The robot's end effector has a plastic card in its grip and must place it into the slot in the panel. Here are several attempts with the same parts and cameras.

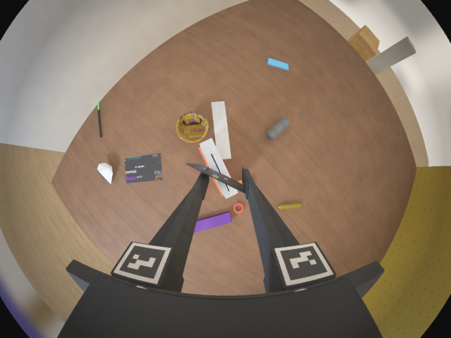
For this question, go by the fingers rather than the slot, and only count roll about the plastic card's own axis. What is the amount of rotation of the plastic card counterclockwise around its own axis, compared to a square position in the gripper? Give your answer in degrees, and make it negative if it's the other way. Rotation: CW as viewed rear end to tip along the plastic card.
-26.9
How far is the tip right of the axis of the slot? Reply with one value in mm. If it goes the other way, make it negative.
1.8
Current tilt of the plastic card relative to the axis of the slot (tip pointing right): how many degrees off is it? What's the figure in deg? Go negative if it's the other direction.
6.9
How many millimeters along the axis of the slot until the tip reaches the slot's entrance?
Unclear from nearly end-on: about 1 to 24 mm. A side view would help.

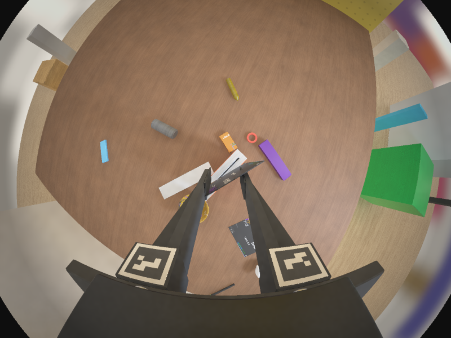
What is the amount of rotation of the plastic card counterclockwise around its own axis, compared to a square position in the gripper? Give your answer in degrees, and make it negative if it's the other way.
30.4
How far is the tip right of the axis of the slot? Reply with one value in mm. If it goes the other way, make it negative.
1.9
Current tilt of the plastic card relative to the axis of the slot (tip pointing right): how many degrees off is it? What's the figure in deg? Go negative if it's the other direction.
-4.2
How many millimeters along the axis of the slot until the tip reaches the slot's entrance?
Unclear from nearly end-on: about 7 to 30 mm. A side view would help.

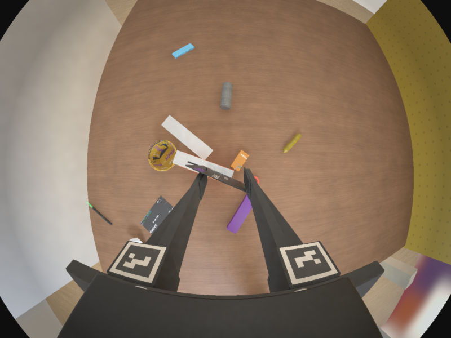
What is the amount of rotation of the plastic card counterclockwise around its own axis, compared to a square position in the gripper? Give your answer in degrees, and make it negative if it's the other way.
-23.9
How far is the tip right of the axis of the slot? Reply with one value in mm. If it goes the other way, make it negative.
21.0
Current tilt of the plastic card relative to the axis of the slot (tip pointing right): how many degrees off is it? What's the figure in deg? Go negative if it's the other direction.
1.9
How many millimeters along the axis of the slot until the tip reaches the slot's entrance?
Unclear from nearly end-on: about 0 to 21 mm. A side view would help.

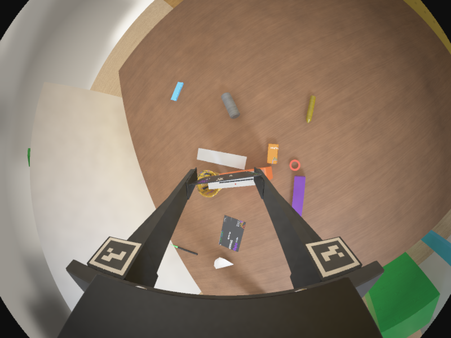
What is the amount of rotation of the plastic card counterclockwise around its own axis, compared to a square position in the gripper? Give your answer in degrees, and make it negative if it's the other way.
7.4
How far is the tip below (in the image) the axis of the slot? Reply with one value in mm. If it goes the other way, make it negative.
-12.0
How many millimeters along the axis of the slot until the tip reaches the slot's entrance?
Unclear at this size: about 24 to 48 mm. A closer look would help.

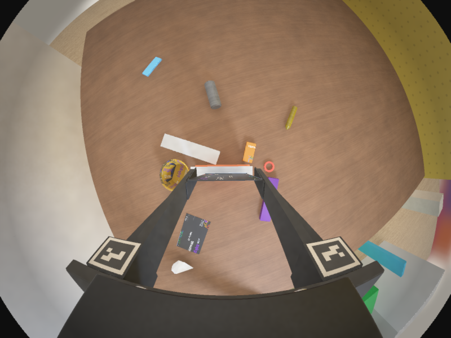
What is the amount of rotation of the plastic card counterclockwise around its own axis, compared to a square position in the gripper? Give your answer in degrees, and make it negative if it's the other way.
0.0
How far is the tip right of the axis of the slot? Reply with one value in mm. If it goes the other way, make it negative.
0.0
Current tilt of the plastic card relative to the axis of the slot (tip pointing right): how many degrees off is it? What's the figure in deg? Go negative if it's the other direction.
0.0
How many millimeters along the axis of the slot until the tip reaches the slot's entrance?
Unclear from nearly end-on: about 0 to 20 mm. A side view would help.

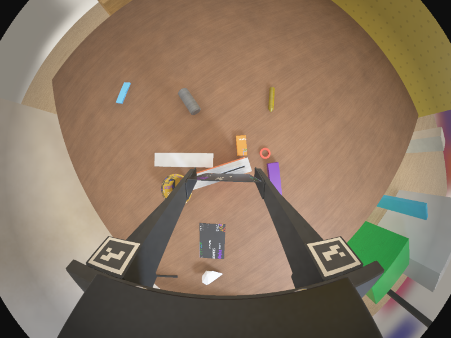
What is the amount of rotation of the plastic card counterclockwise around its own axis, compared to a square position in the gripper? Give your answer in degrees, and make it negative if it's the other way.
-2.1
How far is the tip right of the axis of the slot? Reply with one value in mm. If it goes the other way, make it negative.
4.7
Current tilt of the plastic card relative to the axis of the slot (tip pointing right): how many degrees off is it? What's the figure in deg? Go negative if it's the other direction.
2.1
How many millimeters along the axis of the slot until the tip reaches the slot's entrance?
Unclear from nearly end-on: about 0 to 16 mm. A side view would help.

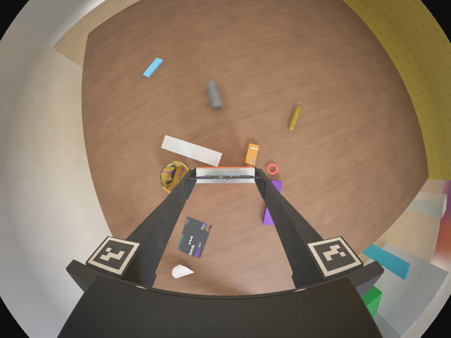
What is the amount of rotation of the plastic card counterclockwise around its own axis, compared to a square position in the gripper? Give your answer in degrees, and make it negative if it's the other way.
0.0
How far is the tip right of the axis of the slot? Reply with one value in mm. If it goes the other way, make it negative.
0.0
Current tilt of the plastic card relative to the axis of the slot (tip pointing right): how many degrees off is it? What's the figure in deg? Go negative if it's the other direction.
1.0
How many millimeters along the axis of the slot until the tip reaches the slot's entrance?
Unclear from nearly end-on: about 0 to 11 mm. A side view would help.

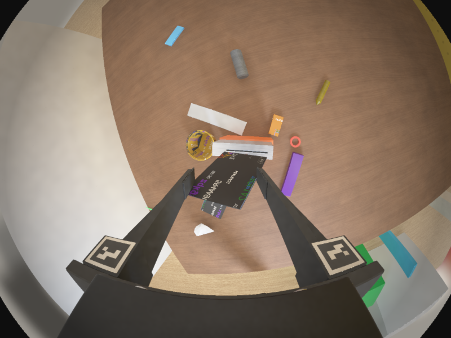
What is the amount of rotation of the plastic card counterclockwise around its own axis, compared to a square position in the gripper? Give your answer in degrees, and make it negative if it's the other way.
4.3
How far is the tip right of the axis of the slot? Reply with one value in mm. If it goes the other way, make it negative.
0.0
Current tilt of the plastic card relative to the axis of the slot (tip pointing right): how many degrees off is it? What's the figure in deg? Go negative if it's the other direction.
12.5
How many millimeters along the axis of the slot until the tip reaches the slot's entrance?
Unclear from nearly end-on: about 10 to 33 mm. A side view would help.
